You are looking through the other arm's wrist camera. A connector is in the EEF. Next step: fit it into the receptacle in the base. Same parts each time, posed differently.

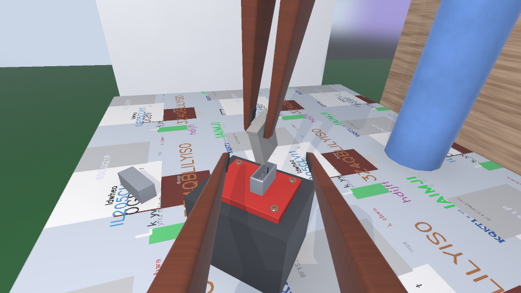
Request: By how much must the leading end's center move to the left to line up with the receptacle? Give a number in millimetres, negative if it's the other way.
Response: 1.3

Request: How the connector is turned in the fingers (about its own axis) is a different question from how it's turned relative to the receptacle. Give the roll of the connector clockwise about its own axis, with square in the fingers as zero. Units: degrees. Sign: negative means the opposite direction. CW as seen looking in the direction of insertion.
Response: -1.7

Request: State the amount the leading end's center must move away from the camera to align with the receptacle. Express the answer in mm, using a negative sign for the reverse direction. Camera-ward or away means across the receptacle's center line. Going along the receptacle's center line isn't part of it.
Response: -3.1

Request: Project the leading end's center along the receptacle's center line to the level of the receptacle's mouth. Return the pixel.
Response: (266, 167)

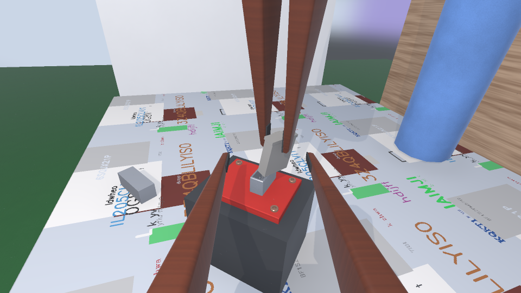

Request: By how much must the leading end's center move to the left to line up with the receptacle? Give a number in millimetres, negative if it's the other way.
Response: 5.4

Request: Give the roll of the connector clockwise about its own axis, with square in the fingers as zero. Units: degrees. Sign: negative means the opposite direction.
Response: 23.2

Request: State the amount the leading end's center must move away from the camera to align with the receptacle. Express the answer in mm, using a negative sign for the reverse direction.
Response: 3.3

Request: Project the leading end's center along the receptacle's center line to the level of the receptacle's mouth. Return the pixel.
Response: (272, 173)

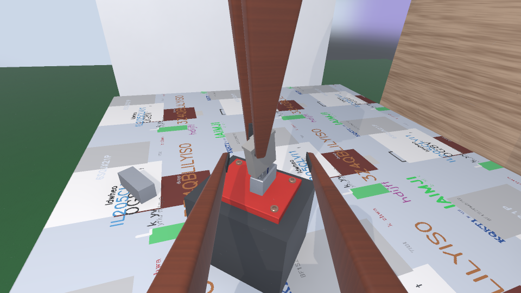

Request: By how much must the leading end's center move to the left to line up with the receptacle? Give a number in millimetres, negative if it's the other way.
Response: -1.2

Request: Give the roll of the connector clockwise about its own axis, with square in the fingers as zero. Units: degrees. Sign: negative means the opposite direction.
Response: -27.4

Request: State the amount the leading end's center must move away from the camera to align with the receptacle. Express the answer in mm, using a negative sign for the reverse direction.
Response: 2.7

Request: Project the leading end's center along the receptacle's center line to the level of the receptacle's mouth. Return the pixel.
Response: (262, 172)

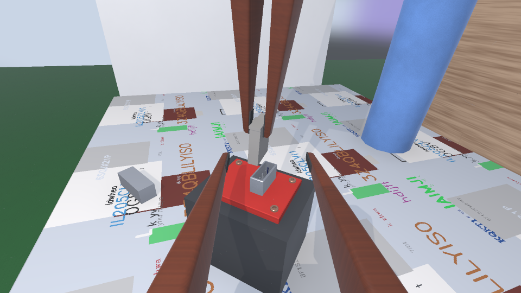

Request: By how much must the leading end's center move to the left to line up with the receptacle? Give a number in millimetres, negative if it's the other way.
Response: -4.6

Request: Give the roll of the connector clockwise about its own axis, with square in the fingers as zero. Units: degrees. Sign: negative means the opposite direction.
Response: 0.0

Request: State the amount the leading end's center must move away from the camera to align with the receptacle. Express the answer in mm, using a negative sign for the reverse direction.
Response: -2.1

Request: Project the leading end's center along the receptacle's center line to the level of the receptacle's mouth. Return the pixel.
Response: (257, 168)

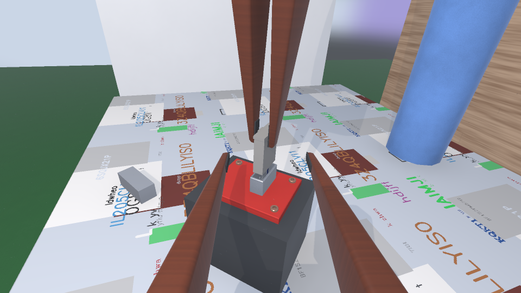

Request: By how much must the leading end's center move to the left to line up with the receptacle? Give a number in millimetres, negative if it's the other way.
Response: 0.0

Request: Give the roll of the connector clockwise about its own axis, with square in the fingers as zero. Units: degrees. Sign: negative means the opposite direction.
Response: 0.0

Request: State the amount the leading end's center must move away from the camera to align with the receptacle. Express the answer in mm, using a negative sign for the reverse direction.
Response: 0.0

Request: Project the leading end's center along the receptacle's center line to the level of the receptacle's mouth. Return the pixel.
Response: (264, 170)
